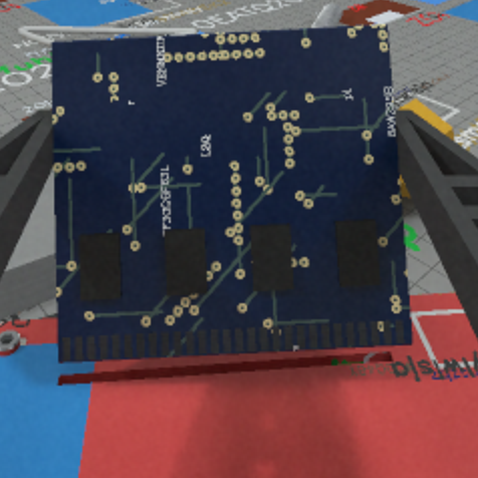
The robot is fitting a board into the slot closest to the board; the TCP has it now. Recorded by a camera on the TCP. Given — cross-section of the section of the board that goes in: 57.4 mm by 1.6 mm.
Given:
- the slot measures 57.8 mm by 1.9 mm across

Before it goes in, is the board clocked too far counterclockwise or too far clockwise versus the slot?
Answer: clockwise
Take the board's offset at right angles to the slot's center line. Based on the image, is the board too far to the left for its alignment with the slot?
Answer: No
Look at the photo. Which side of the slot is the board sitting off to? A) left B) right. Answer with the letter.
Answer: B
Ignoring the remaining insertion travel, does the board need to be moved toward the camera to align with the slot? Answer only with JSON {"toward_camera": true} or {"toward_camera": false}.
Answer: {"toward_camera": false}
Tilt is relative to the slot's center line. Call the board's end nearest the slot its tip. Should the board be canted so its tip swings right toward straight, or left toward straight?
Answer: Left
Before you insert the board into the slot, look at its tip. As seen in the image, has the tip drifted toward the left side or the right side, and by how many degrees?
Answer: The right side, 3 degrees
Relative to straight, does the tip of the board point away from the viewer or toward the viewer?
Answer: toward
